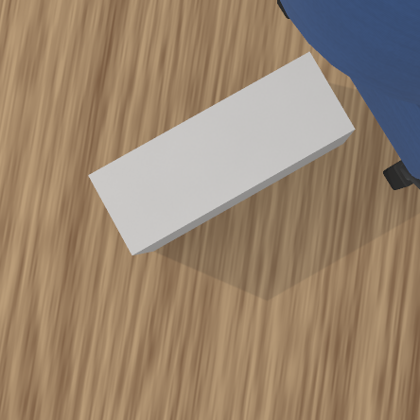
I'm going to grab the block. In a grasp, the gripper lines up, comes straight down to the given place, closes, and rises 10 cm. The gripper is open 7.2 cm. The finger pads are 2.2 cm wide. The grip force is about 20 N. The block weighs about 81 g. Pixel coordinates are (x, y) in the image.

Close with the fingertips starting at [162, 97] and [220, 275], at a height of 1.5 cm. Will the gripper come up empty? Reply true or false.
false
